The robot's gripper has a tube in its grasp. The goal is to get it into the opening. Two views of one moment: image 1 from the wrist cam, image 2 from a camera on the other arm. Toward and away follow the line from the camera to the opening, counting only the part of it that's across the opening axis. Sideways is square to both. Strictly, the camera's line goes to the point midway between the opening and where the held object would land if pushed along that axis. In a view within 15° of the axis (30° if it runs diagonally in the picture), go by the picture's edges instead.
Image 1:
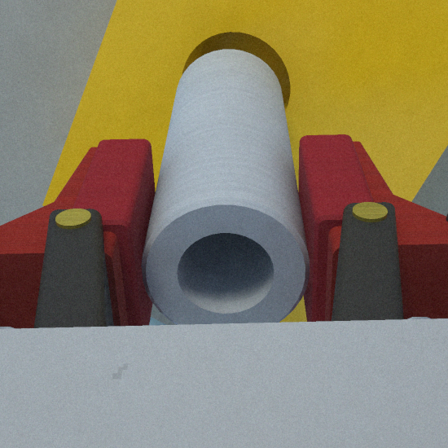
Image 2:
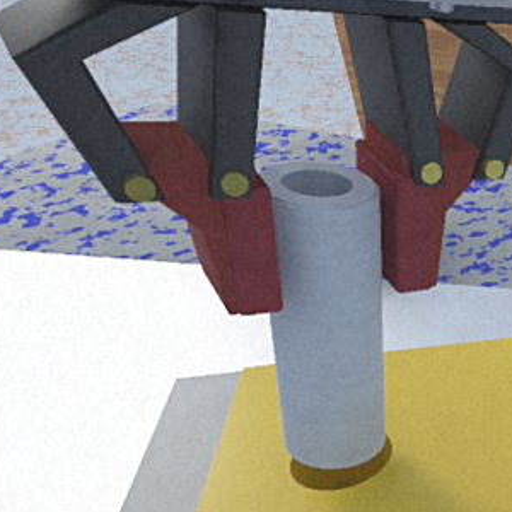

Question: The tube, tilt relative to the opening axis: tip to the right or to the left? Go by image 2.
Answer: Left
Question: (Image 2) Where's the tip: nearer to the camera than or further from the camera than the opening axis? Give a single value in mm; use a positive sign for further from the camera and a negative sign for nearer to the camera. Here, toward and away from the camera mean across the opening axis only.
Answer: -1.2
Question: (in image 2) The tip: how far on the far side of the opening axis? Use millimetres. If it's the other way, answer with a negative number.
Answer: -1.2
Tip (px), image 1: (229, 101)
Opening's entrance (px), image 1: (235, 87)
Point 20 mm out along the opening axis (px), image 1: (217, 112)
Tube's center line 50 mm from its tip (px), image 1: (227, 205)
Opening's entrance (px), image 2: (341, 456)
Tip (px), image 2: (335, 438)
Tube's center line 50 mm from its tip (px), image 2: (324, 270)
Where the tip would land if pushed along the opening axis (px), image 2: (343, 458)
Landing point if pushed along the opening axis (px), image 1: (235, 92)
